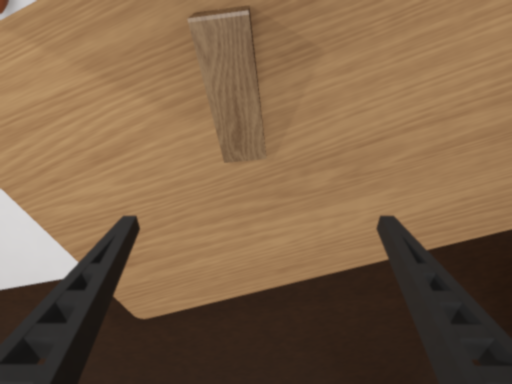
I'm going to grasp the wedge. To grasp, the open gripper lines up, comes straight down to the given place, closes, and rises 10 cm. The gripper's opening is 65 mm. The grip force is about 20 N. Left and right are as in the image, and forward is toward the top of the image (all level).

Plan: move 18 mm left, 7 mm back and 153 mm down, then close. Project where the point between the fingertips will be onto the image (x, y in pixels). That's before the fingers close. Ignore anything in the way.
(230, 79)

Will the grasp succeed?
Yes

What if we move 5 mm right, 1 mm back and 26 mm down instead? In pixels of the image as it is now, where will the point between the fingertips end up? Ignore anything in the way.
(273, 172)

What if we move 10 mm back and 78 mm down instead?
(257, 131)

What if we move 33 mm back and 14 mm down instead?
(258, 264)

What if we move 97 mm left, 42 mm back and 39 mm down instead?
(39, 235)
